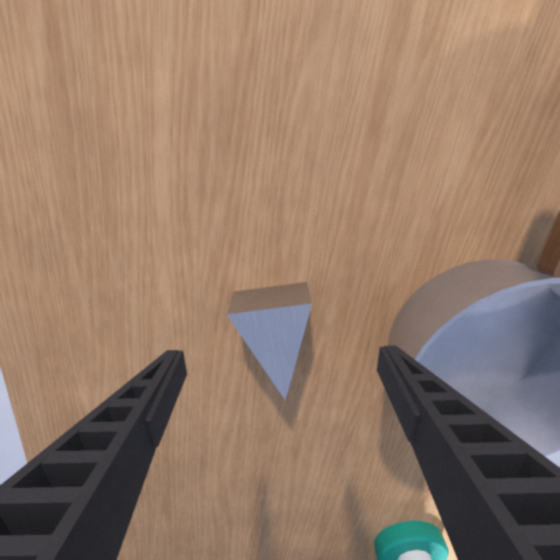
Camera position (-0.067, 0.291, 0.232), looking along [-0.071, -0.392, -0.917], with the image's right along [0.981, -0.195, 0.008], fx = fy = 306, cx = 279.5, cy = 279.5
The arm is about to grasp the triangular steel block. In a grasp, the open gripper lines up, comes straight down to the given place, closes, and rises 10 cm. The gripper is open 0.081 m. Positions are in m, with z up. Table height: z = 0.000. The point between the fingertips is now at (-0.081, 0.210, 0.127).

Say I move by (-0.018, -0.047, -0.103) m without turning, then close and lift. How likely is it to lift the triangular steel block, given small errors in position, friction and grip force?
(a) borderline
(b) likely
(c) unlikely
a
